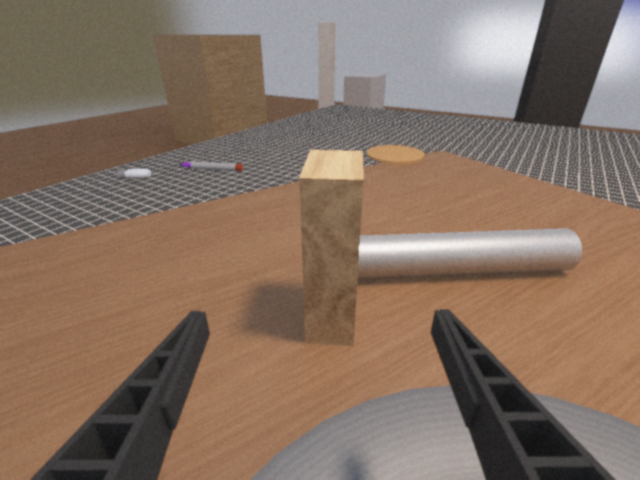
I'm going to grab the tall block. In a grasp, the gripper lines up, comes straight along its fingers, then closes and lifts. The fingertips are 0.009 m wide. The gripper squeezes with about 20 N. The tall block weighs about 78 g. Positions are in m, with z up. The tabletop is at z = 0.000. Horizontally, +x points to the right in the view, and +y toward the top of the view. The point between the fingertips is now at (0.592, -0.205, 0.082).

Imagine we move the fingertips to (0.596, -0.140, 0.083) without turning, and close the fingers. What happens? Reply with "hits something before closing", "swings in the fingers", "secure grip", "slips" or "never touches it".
never touches it

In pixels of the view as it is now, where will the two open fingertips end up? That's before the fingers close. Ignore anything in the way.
(255, 223) and (402, 222)

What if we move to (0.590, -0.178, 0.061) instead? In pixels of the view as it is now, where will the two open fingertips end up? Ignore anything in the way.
(229, 315) and (399, 314)

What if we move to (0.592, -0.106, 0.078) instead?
(258, 203) and (381, 202)
